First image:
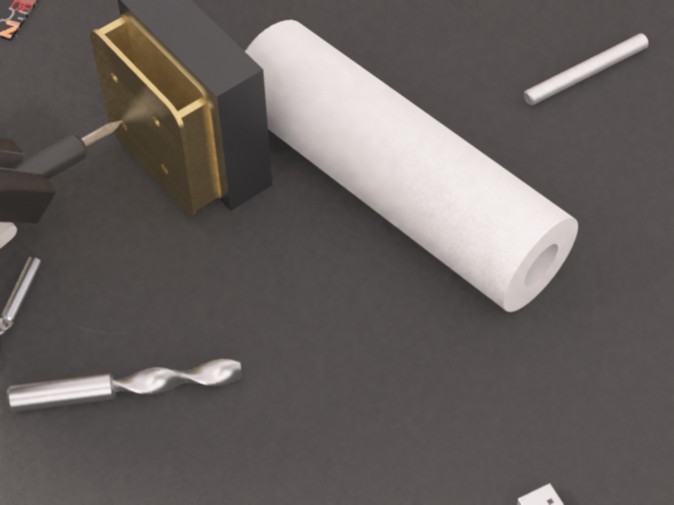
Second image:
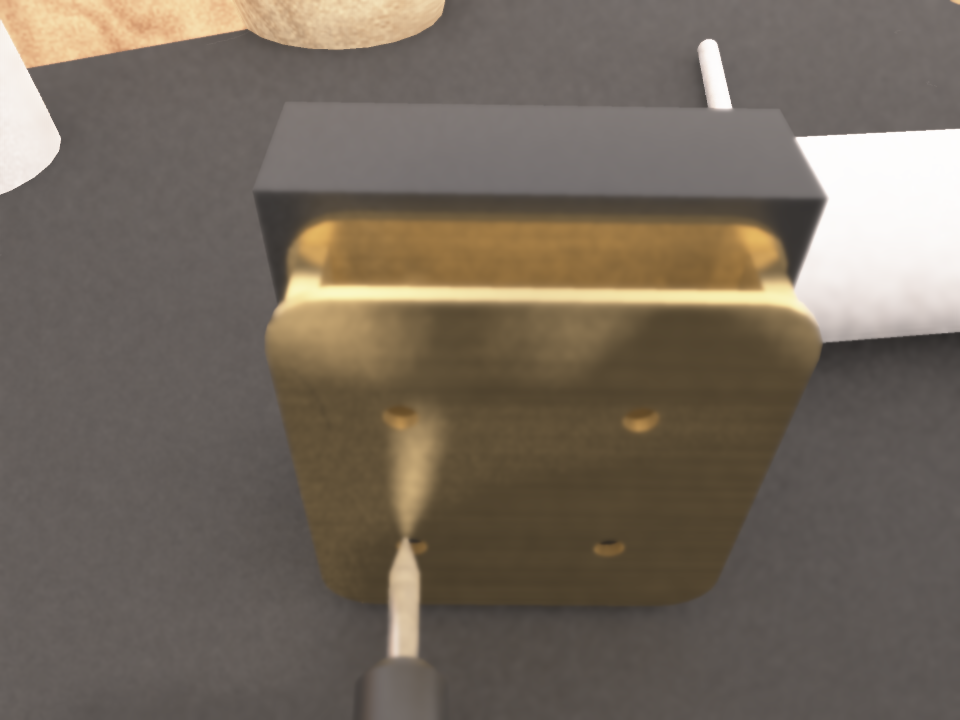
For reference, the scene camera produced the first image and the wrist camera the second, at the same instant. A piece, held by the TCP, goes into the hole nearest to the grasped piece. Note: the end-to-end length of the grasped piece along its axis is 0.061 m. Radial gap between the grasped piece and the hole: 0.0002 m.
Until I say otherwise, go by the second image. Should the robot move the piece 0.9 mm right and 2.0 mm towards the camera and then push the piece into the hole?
Not yet. That move goes the wrong way. Tilt the piece's back end 2 deg left and 4 deg away from the camera, pivoting on its tip. Shift the piece 0.9 mm right and 2.0 mm away from the camera. Then slide it straight in.
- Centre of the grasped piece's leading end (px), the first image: [121, 121]
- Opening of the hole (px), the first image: [124, 125]
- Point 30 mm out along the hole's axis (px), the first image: [55, 165]
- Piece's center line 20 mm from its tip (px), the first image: [77, 146]
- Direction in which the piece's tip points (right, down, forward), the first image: [0.75, -0.50, 0.43]
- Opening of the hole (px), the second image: [411, 546]
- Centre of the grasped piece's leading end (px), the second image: [405, 539]
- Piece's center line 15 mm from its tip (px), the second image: [402, 644]
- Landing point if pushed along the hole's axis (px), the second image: [405, 538]
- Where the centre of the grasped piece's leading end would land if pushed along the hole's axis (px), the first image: [122, 120]
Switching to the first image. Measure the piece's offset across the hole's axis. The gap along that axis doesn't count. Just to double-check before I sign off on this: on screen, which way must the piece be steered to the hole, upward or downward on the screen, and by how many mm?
Downward, 1.9 mm
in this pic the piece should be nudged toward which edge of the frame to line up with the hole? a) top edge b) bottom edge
b
